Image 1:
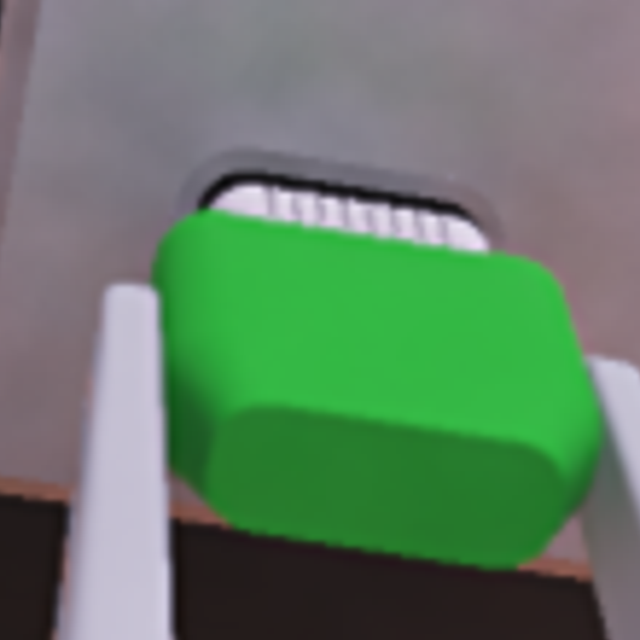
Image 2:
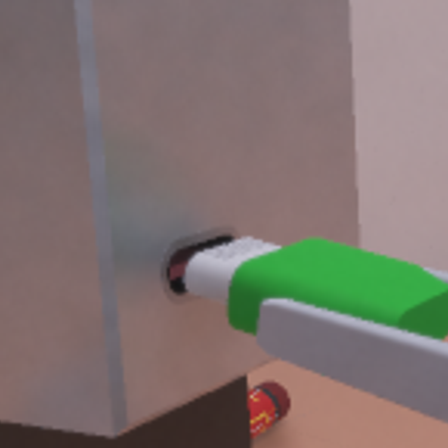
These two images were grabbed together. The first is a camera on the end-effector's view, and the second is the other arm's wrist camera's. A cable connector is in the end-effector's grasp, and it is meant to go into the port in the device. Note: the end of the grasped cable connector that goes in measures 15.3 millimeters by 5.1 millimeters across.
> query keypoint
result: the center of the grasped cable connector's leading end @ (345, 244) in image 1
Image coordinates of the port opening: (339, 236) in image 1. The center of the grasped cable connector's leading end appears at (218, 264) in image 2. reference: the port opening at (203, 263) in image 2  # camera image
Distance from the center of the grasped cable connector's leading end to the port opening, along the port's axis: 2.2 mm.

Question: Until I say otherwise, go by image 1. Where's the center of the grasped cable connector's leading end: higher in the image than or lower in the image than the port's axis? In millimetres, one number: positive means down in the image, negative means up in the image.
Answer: 0.0
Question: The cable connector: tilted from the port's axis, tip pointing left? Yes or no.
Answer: No
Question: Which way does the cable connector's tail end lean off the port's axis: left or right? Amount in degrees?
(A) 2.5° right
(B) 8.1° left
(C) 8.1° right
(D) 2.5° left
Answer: D
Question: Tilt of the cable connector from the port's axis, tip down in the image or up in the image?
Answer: Up
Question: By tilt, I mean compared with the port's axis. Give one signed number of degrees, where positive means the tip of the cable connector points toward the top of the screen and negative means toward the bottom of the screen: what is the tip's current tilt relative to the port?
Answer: 11.2
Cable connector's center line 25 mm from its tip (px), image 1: (379, 452)
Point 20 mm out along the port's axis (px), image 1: (385, 316)
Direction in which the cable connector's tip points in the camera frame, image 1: [-0.01, -0.29, 0.96]
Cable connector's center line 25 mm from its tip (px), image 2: (398, 317)
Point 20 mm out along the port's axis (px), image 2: (345, 271)
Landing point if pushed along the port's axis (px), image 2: (204, 263)
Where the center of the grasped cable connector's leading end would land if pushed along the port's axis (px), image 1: (341, 236)
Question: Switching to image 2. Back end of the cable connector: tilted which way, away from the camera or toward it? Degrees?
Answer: Away from the camera, 1.9°
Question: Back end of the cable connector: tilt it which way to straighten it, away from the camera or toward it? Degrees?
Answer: Toward the camera, 1.9°
